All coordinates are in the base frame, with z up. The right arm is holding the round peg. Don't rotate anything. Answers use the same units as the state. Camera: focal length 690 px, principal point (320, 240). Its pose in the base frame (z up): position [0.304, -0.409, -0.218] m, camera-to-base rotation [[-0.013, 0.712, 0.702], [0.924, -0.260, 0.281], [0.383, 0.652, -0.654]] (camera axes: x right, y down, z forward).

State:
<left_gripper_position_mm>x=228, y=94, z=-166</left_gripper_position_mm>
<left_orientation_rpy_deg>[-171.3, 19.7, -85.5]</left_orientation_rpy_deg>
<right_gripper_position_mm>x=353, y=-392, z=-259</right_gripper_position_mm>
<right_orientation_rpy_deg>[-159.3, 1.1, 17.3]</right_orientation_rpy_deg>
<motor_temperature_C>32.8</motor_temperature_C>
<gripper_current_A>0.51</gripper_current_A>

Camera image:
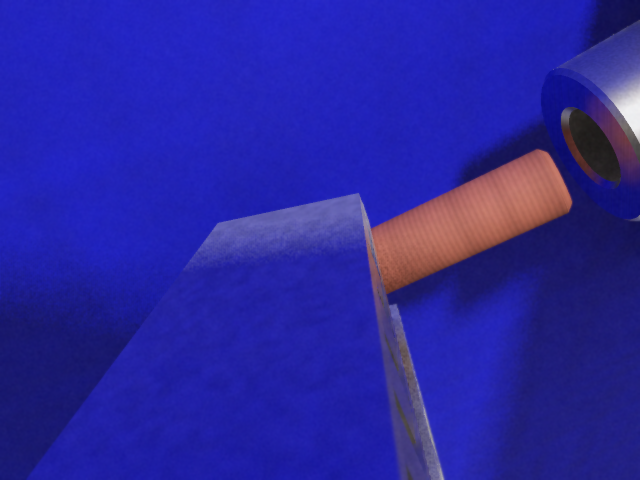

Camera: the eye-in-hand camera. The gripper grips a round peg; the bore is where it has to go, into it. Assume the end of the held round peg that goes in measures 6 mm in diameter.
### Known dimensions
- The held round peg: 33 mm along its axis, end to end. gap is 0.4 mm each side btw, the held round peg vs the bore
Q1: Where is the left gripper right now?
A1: x=228, y=94, z=-166
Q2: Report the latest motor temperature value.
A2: 32.8 C
